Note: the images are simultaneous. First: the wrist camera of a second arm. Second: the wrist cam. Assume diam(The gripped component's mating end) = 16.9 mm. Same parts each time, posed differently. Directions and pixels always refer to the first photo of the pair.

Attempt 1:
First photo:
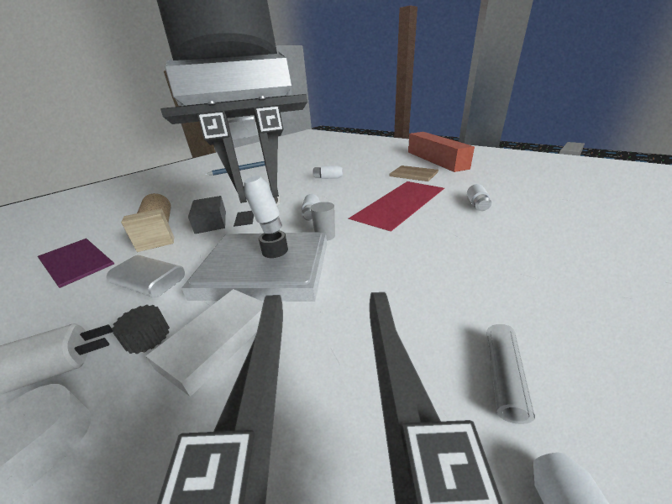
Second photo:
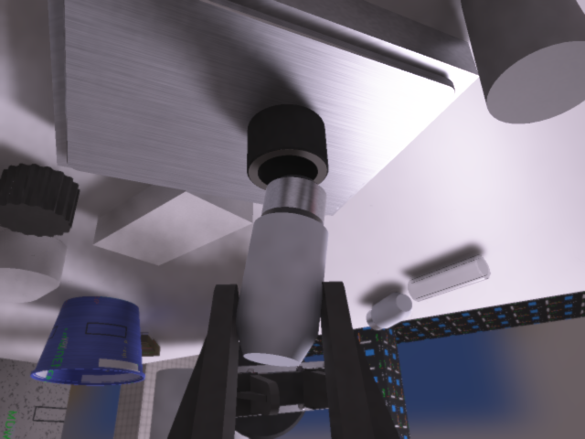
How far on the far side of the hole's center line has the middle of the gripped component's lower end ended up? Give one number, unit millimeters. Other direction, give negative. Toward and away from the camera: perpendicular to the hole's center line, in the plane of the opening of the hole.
0.3

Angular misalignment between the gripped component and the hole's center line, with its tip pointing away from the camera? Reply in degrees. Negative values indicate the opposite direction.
0

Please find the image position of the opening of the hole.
[271, 236]

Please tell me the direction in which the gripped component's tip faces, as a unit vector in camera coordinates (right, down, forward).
[0.22, 0.79, 0.57]

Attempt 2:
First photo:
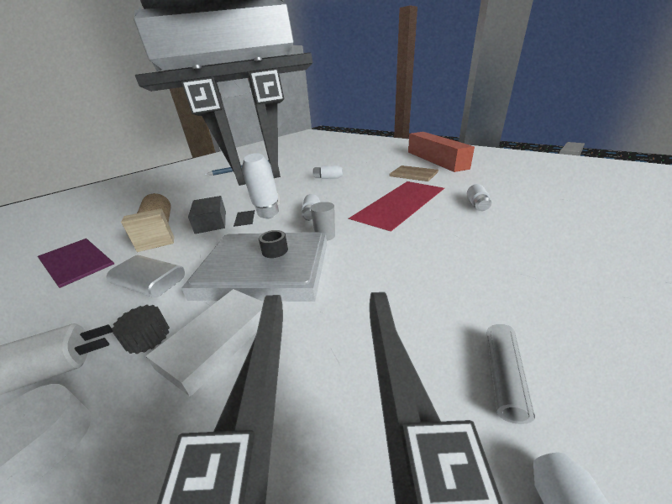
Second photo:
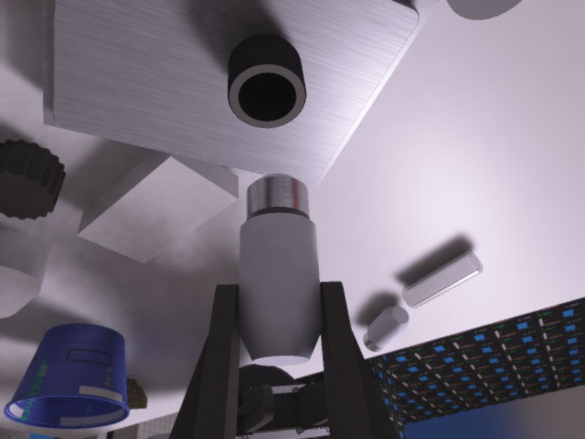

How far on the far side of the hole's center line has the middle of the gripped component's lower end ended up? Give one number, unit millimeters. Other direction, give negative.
-10.4

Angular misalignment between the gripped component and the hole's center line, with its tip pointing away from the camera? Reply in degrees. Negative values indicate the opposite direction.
11

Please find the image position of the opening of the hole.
[271, 236]

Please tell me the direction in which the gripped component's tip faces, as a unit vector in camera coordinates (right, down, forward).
[0.05, 0.71, 0.70]

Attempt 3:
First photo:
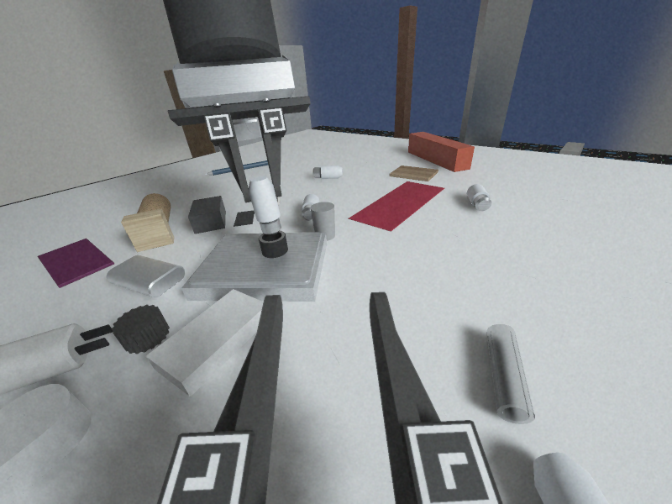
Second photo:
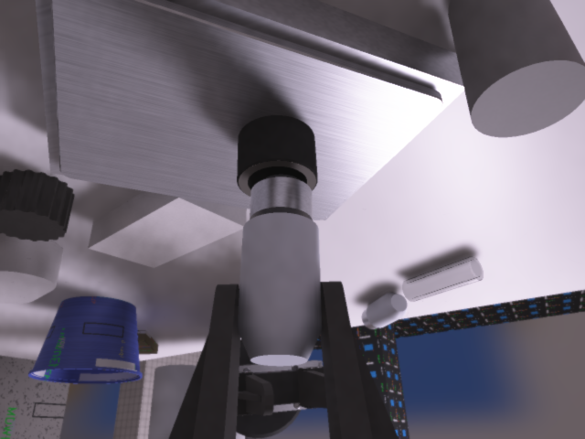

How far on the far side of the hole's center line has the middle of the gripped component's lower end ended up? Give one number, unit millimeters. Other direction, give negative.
2.7

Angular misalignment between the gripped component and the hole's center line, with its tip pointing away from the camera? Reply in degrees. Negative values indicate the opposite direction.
-1

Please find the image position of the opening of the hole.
[271, 236]

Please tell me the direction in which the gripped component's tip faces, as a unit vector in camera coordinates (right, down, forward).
[0.11, 0.84, 0.53]

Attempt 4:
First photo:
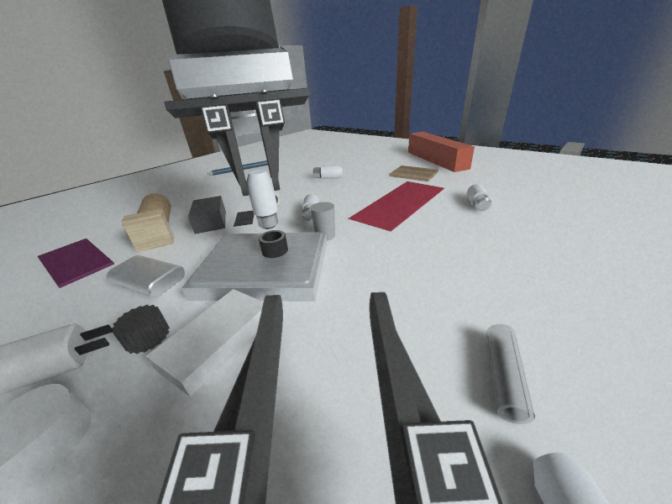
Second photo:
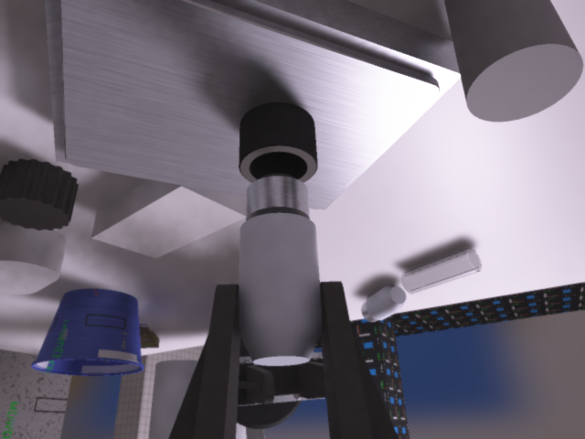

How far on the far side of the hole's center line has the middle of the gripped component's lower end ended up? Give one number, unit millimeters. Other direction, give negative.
4.3

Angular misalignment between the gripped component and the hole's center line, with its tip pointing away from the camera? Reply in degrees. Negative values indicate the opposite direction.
0

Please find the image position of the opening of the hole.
[271, 236]

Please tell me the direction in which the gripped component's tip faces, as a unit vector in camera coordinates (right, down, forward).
[0.06, 0.84, 0.55]

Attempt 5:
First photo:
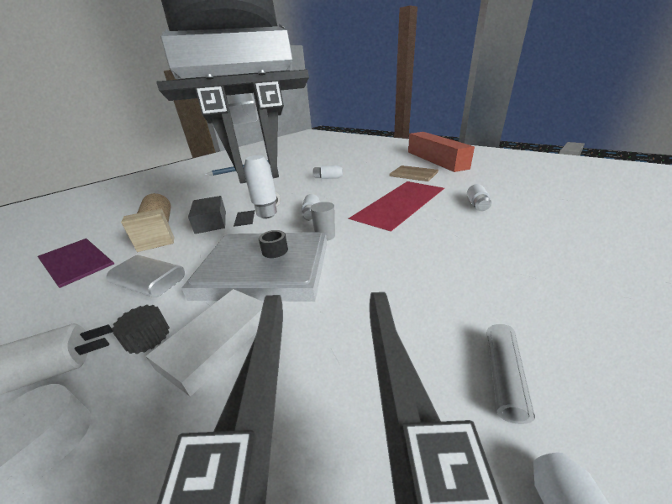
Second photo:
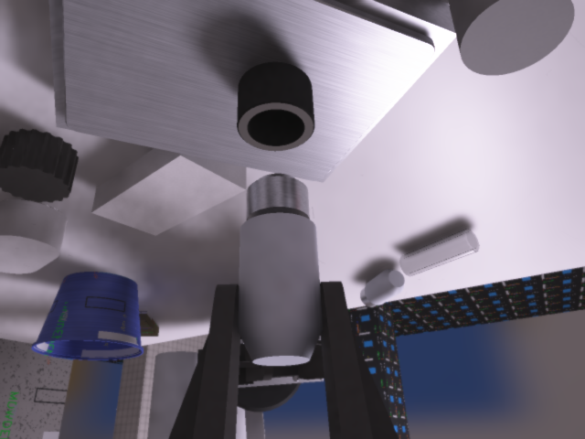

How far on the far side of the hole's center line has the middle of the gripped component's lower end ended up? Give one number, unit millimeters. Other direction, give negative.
0.0

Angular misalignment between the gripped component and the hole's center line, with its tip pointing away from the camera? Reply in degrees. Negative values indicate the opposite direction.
0

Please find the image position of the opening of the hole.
[271, 236]

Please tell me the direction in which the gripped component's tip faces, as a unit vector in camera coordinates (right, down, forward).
[0.07, 0.84, 0.54]
